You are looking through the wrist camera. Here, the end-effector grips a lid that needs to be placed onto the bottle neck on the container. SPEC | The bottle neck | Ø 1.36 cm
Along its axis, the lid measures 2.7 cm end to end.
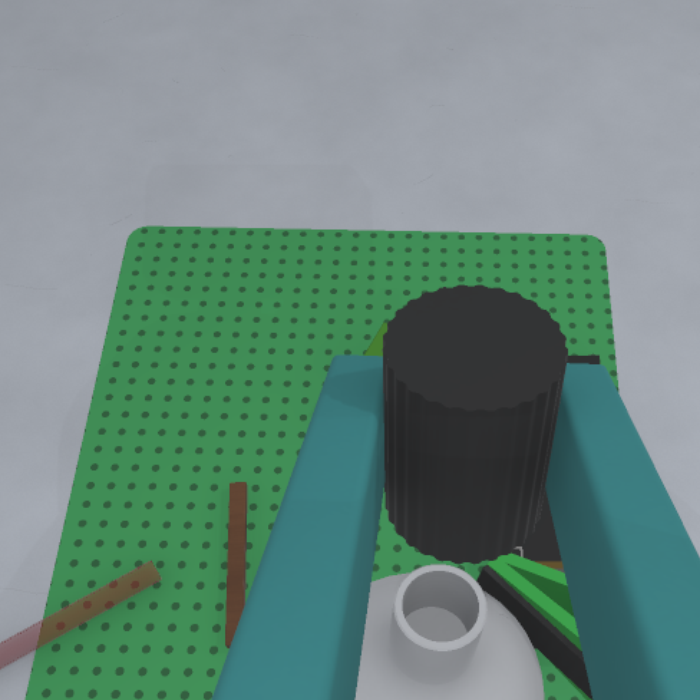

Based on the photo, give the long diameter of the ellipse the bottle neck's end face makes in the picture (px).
94
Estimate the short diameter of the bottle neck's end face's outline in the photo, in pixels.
86
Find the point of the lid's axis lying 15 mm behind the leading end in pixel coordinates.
[469, 419]
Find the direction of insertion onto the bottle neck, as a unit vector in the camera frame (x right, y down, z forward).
[-0.10, 0.59, 0.80]
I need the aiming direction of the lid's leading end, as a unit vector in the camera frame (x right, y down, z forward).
[-0.04, 0.68, 0.73]
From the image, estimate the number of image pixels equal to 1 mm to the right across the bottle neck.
7.0
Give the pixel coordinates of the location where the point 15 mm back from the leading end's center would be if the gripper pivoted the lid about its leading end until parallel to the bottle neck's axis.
[478, 430]
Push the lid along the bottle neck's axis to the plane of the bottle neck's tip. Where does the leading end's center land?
[445, 580]
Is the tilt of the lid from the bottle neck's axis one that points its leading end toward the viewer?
yes
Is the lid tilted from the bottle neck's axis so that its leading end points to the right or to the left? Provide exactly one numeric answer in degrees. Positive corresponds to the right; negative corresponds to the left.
5
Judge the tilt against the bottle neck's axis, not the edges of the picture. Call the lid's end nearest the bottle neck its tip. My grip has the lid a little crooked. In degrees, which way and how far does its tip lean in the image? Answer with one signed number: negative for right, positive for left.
-5°
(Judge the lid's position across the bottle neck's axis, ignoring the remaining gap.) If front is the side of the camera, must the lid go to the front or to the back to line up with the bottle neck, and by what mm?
To the front, 4.1 mm.
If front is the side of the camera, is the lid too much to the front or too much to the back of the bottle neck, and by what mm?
Too much to the back, 4.1 mm.
